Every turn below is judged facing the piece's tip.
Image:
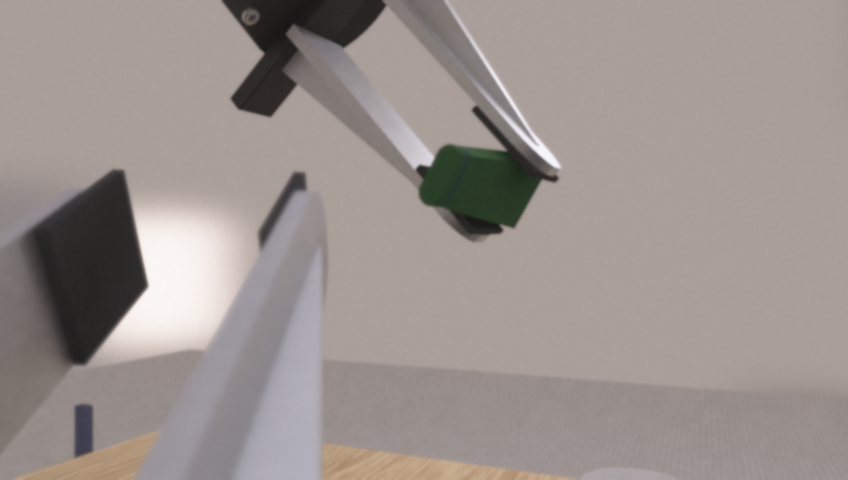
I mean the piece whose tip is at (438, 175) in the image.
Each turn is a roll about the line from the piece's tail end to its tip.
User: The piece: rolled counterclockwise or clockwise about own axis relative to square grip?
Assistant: counterclockwise
